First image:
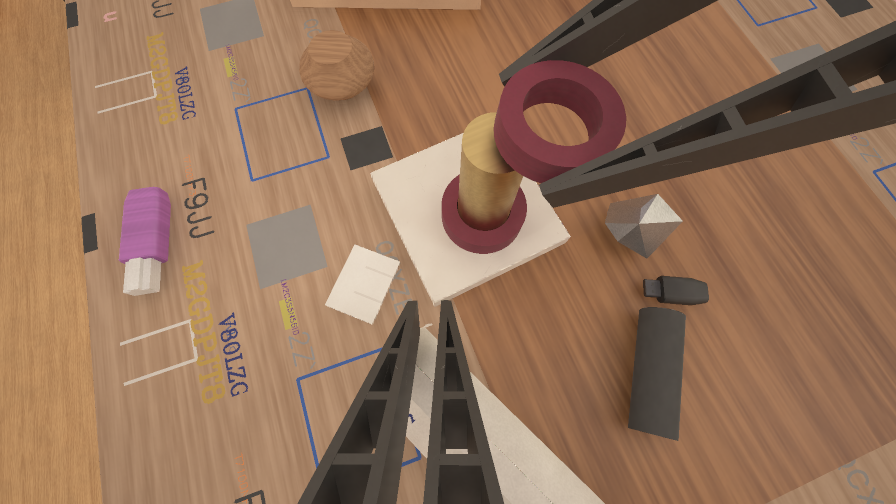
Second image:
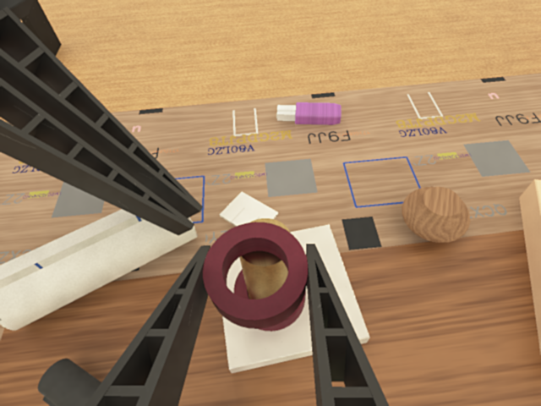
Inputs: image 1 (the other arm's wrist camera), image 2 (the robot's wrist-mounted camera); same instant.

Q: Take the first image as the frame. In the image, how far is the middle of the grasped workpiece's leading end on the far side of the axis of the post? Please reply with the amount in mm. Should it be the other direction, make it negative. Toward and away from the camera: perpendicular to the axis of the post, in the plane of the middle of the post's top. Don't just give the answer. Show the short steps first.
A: The first image: lower end at (551, 133), post at (497, 142)
The second image: lower end at (257, 278), post at (264, 241)
Let g be the gap along the axis, d the offset away from the first image's camera, and s the offset to the right in the first image
s ≈ 15.8 mm
In the first image it looks 5.6 mm out along the axis: 0.57 g + 0.82 d - 0.09 s = 5.6
In the second image it looks -14.2 mm out along the axis: 0.51 g - 0.55 d - 0.66 s = -14.2
Solving: g = 1.1 mm, d = 7.8 mm
So: 7.8

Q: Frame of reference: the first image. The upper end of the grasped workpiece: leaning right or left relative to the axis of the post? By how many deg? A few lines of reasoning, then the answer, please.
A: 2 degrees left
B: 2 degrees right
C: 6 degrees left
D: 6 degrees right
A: Lower end at (551, 133)
10 mm back along its center line: (561, 113)
If it were straight, that would be at (560, 113)
The difference has a component of 1.5 px right
At about 3.36 px/mm, that's 1.5 / 3.36 = 0.4 mm
Its upper end leans asin(0.4 / 10) = 2° that way, so its lower end points left
So: B
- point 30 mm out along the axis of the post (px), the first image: (512, 73)
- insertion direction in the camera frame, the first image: [0.01, 0.31, 0.95]
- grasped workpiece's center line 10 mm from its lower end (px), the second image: (255, 268)
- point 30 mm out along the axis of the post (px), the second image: (259, 197)
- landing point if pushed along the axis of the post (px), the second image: (258, 280)
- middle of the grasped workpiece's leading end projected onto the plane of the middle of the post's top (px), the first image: (550, 135)

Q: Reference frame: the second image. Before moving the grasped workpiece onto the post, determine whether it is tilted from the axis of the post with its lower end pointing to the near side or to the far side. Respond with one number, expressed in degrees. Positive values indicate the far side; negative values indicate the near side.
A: 3

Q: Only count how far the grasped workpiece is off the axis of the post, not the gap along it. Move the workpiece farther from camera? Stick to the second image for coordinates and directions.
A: Yes
